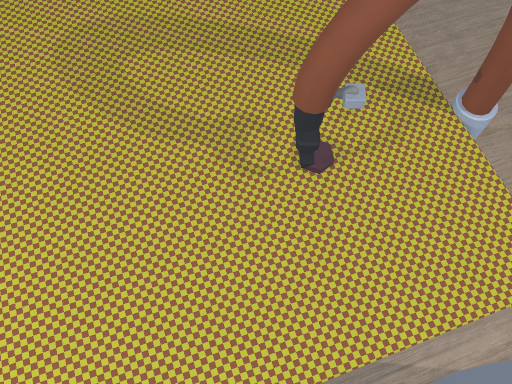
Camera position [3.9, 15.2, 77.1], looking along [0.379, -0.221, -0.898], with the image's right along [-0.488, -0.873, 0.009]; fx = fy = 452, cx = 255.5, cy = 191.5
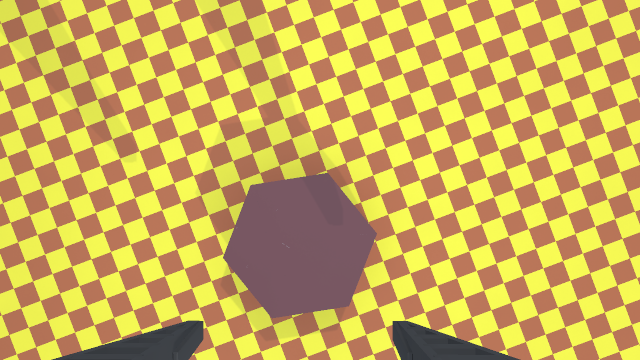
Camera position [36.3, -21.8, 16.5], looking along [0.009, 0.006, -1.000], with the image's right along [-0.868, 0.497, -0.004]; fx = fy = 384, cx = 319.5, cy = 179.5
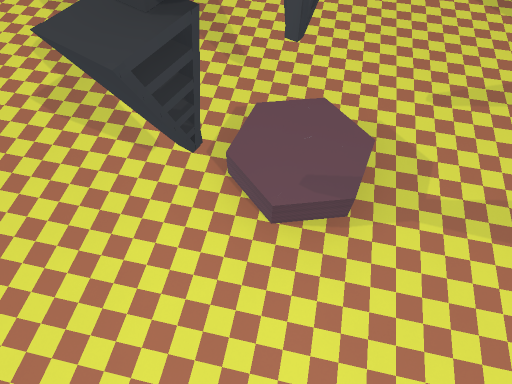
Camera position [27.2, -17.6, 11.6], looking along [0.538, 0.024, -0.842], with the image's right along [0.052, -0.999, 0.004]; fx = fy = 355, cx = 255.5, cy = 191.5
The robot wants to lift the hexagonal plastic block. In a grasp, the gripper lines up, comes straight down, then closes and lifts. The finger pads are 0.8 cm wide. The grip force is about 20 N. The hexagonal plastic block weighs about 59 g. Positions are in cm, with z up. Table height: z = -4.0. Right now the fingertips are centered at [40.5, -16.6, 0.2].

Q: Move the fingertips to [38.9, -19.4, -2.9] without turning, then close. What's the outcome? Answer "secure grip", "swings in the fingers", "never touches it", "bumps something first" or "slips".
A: secure grip

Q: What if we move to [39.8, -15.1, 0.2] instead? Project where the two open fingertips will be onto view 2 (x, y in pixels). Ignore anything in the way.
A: [235, 350] and [423, 351]

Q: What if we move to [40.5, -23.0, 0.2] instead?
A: [128, 197] and [316, 198]

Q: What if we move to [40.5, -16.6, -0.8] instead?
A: [211, 320] and [387, 320]

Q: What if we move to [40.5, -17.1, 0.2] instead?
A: [197, 319] and [386, 319]

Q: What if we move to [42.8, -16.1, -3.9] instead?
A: [194, 327] and [344, 328]
